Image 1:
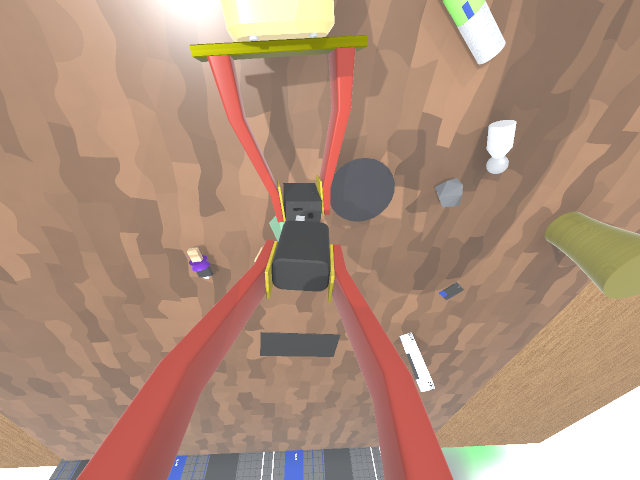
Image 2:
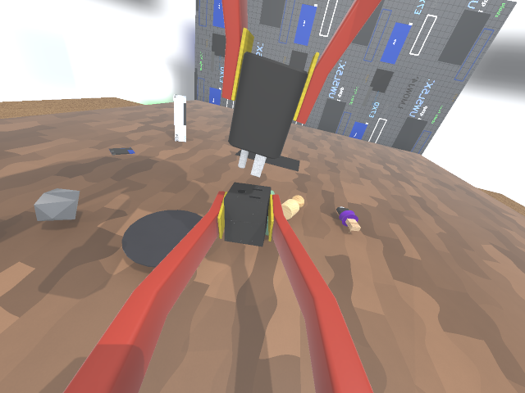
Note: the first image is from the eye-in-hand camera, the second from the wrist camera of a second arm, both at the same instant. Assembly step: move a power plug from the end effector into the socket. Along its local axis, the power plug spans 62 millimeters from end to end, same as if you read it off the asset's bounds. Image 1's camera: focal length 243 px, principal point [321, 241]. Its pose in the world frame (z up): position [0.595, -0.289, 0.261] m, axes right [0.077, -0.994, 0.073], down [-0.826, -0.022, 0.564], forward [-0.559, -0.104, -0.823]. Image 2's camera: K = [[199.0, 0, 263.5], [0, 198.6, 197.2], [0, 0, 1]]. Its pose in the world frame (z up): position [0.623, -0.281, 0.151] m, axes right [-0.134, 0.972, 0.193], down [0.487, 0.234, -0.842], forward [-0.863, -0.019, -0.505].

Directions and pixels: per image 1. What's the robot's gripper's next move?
Tilt the power plug's tail end 10° right and 6° to the far side, pivoting on its tip. Move the power plug 1 mm left and 3 mm to the far side. Then slide it straight in.
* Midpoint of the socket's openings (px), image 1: [303, 216]
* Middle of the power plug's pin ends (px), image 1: [307, 224]
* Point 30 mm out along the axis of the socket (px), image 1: [308, 236]
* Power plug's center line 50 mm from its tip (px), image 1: [302, 263]
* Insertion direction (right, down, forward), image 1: [-0.18, -0.59, 0.79]
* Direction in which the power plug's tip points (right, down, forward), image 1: [0.01, -0.54, 0.84]
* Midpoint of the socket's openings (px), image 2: [249, 192]
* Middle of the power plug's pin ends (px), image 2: [249, 169]
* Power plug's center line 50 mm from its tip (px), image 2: [270, 88]
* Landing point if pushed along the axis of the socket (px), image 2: [248, 194]
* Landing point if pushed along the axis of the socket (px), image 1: [303, 212]
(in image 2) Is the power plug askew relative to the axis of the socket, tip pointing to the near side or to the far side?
Far side
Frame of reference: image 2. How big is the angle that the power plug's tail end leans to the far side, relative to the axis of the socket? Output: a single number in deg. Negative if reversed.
-5
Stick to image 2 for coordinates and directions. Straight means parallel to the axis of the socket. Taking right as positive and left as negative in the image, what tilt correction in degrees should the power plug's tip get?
11°
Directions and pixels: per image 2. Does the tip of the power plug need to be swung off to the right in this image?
Yes.
